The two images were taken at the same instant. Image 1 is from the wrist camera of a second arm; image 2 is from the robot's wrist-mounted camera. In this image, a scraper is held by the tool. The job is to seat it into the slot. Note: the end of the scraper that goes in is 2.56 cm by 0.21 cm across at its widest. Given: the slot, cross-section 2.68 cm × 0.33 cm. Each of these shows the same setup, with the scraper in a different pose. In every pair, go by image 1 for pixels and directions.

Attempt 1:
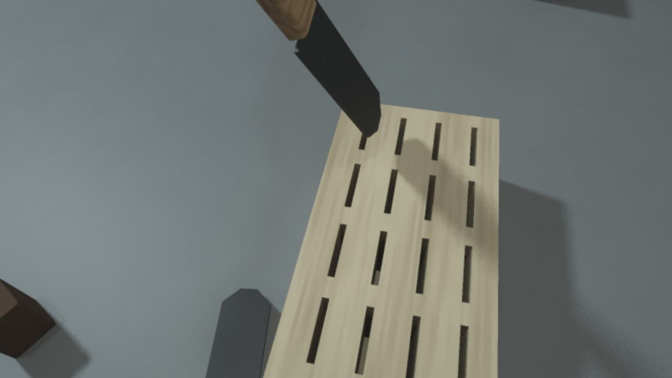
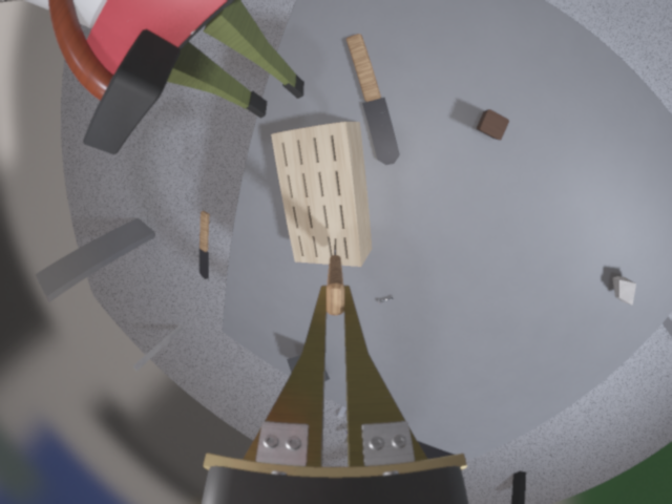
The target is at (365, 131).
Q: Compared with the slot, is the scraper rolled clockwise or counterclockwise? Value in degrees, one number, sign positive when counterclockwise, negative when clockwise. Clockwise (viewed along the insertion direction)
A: -4

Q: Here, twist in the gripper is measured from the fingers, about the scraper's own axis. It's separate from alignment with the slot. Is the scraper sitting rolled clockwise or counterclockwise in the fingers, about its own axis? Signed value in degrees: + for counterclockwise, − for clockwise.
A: 0

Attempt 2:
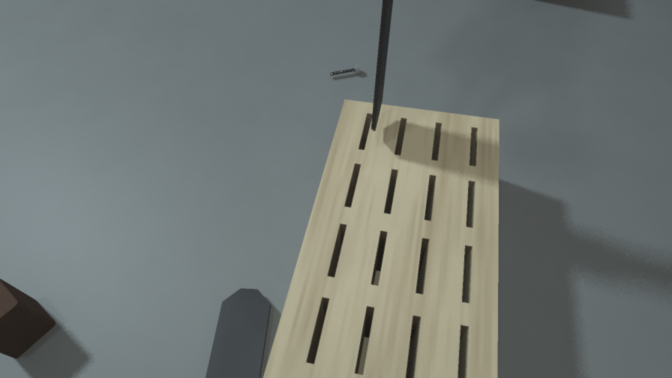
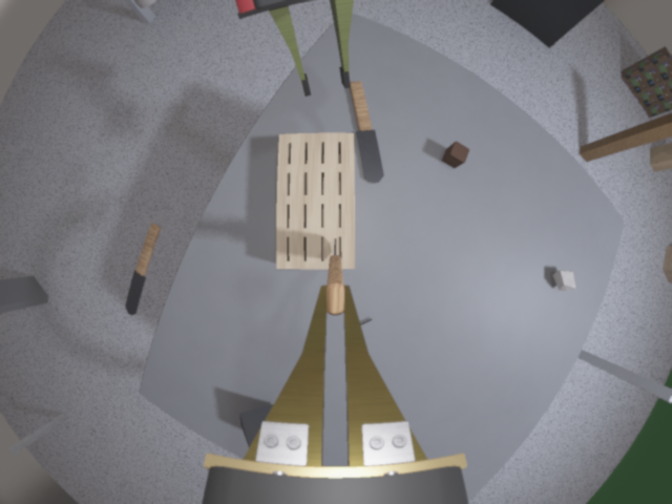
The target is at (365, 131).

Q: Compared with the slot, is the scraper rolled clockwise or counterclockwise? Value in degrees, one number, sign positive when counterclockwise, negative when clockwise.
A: 0

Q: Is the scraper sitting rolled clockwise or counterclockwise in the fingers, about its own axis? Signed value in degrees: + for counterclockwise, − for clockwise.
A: 0

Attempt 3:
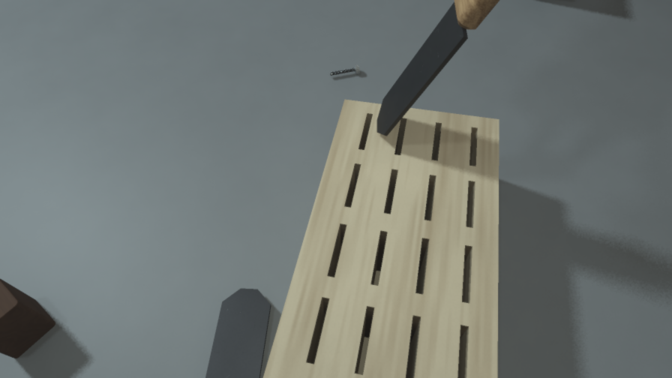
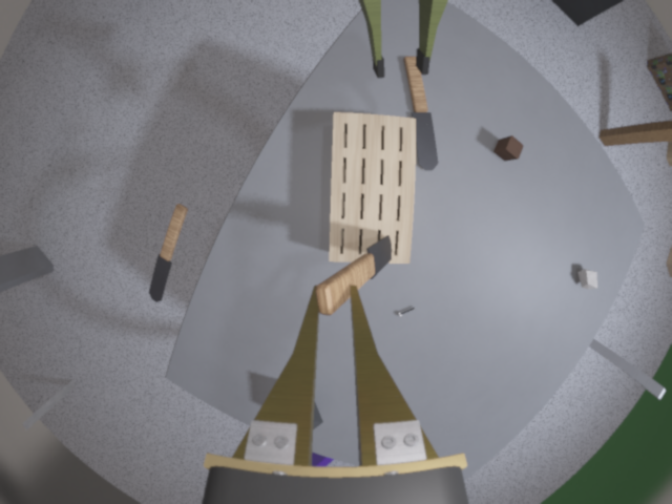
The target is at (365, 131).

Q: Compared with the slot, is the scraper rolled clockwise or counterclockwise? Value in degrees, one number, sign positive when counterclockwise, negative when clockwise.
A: 9

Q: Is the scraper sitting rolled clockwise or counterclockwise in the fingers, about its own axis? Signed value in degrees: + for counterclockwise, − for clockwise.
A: 8

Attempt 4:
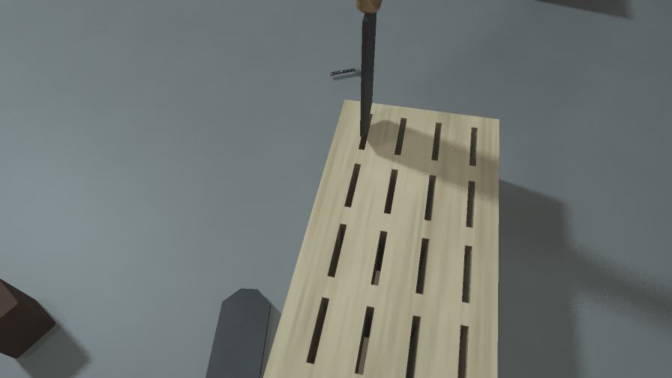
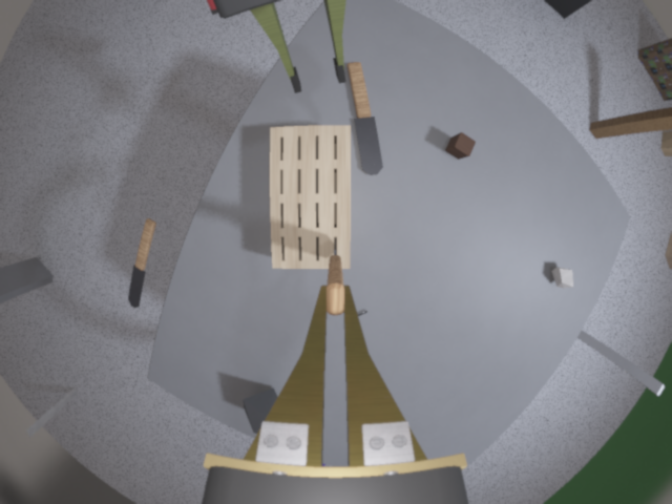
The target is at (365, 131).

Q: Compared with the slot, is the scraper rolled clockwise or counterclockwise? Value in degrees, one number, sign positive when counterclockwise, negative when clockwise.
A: 0

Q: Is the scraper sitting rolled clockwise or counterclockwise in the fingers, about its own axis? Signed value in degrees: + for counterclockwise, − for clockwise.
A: 0

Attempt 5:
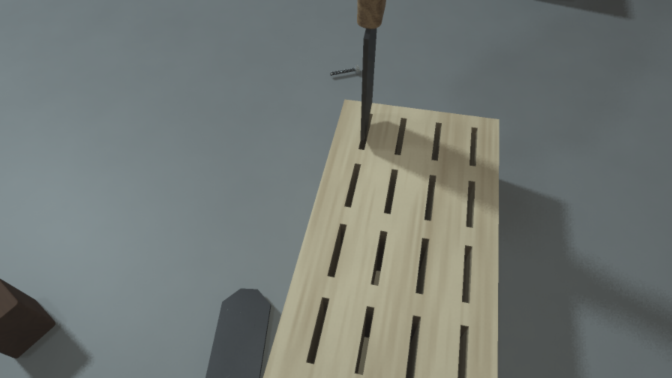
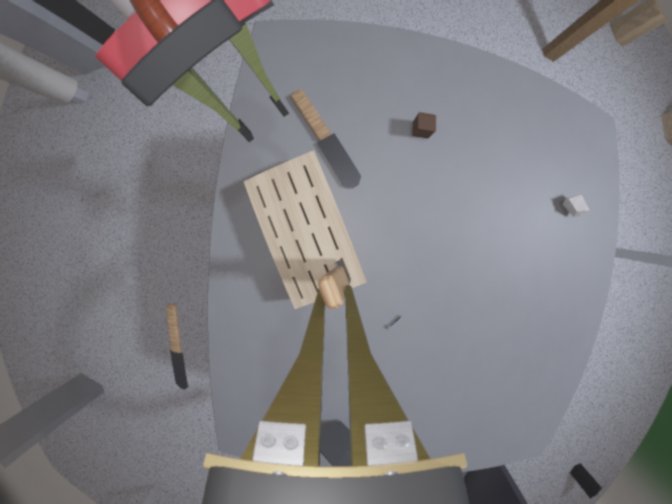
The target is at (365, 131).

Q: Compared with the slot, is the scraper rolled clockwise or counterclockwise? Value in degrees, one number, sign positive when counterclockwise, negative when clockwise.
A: 1

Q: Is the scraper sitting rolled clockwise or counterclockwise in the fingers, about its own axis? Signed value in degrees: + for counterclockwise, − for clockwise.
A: 22

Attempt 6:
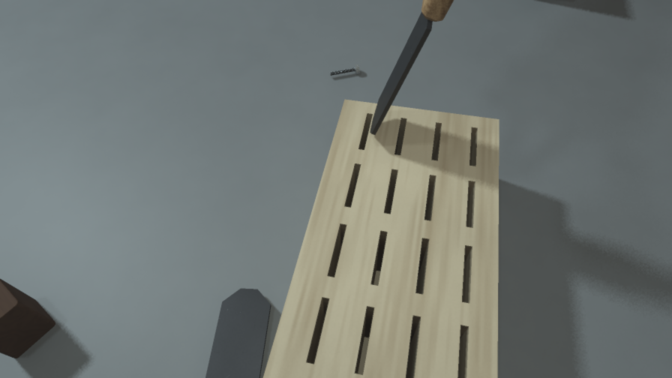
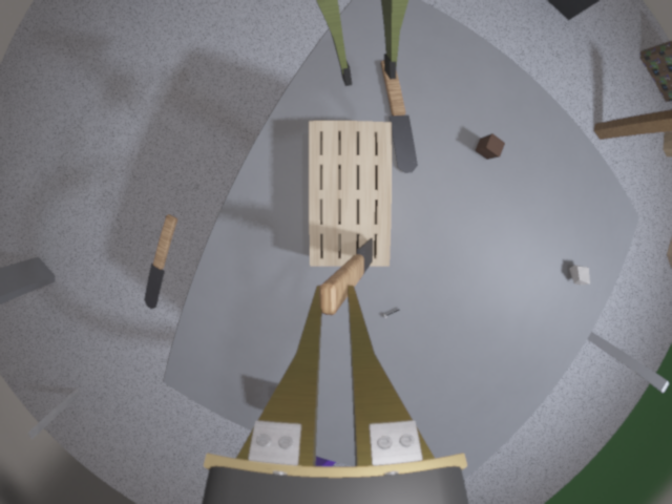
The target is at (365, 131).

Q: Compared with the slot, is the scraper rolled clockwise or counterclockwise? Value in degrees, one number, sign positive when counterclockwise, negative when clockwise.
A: 1

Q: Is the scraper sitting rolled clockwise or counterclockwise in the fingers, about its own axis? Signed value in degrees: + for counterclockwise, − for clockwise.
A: 1
